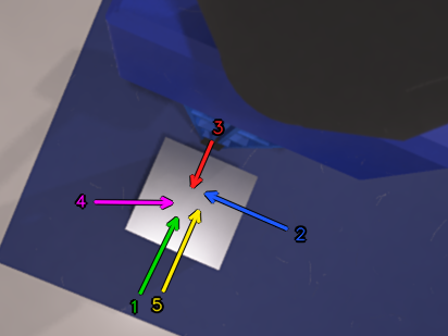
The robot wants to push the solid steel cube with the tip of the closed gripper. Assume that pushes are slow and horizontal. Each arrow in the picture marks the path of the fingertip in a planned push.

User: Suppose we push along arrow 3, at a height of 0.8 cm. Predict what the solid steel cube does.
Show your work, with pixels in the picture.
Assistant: The push goes from (211, 142) to (192, 185).
In the picture, it goes mostly down.
The center of mass is at (187, 203).
The push's line passes through the center of mass.
Pushing down, through the center of mass, slides it with almost no turn.
Answer: It slides along with almost no turn.
